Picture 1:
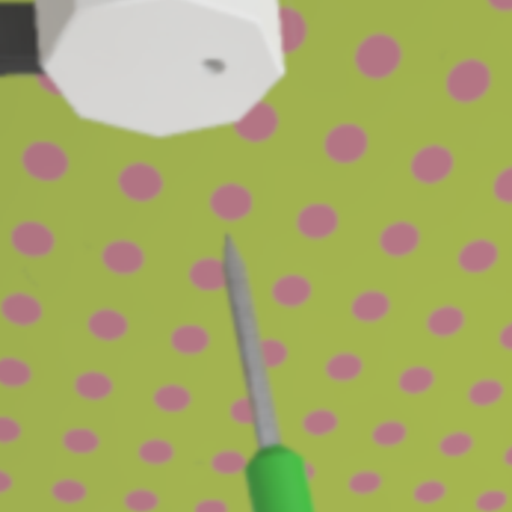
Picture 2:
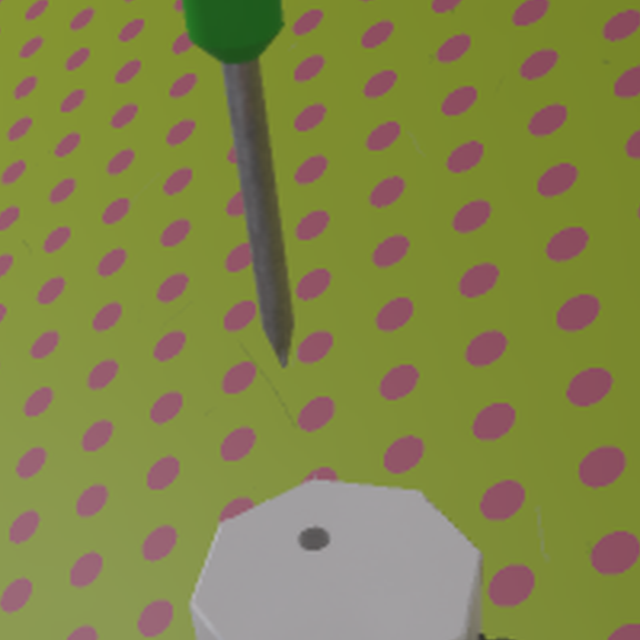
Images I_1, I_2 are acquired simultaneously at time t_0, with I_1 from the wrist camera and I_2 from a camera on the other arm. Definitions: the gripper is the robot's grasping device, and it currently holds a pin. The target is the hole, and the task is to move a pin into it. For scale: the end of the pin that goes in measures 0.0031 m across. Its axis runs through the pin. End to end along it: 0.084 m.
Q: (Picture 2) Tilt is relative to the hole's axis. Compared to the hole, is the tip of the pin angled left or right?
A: Right.
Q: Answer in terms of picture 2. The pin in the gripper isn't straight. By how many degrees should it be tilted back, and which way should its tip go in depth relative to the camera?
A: 6°, tip away from the camera
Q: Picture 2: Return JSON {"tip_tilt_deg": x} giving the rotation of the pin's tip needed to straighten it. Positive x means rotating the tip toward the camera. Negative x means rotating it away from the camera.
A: {"tip_tilt_deg": -6}
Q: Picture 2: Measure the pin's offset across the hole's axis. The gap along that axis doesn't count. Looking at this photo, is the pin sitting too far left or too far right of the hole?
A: It's sitting too far left.
